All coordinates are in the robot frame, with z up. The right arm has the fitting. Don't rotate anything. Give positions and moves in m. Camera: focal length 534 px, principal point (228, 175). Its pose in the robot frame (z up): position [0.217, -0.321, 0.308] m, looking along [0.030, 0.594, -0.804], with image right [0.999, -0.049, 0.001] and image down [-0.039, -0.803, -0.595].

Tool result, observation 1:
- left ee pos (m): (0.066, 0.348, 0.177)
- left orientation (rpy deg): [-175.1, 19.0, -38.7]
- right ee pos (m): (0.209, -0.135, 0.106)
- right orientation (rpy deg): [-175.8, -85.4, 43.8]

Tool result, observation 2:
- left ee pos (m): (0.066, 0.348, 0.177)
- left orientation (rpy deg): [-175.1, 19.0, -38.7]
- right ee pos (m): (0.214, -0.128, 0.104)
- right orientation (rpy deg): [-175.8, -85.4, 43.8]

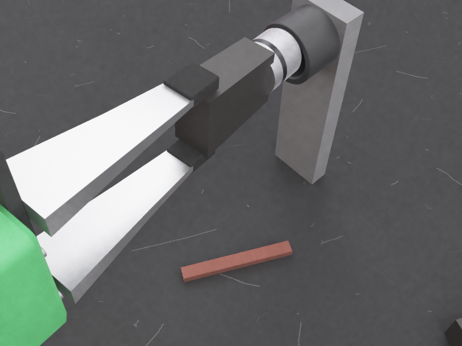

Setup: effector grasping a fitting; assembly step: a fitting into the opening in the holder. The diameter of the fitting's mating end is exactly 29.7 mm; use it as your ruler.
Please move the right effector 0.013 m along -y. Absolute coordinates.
(0.214, -0.141, 0.104)
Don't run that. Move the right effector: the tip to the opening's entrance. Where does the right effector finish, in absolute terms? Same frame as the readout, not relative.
(0.217, -0.125, 0.098)
